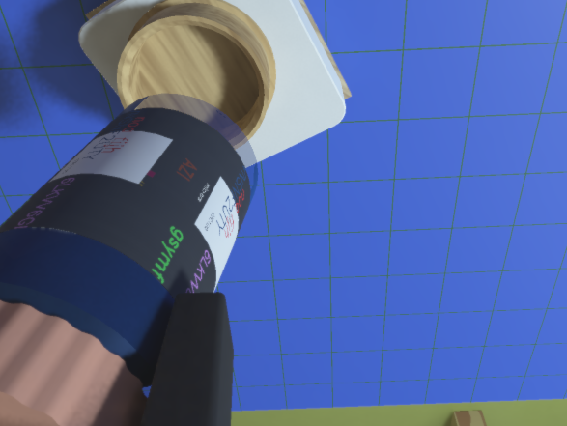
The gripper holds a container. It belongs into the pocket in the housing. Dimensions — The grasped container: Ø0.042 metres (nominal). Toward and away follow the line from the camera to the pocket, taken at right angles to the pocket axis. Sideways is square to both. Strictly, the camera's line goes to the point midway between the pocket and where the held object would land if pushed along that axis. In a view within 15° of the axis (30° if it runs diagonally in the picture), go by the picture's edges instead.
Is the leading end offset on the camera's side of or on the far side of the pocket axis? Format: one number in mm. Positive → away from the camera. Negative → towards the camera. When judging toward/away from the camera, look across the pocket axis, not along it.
1.3
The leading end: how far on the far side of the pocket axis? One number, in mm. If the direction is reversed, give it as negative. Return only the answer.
1.3
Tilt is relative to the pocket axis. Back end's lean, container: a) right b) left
b
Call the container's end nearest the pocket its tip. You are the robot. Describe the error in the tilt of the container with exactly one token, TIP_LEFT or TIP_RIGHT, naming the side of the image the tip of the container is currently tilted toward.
TIP_RIGHT
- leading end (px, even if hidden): (186, 161)
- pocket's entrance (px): (193, 92)
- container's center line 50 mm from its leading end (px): (99, 287)
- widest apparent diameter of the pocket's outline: 135 px
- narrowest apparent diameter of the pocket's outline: 117 px
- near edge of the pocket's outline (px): (215, 33)
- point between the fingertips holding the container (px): (61, 329)
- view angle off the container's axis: 37 degrees
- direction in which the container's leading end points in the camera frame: [0.15, -0.55, 0.82]
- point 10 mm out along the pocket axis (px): (188, 104)
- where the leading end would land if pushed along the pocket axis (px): (207, 101)
